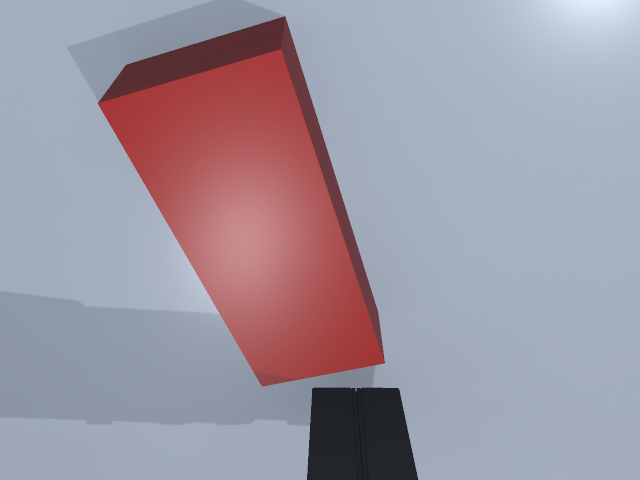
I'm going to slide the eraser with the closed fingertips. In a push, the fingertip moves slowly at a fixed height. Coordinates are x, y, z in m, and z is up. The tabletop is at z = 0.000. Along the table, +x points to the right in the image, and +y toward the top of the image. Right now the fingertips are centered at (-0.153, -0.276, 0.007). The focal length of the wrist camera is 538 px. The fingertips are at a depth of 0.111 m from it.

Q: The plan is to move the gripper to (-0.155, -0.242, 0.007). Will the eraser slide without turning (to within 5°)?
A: No
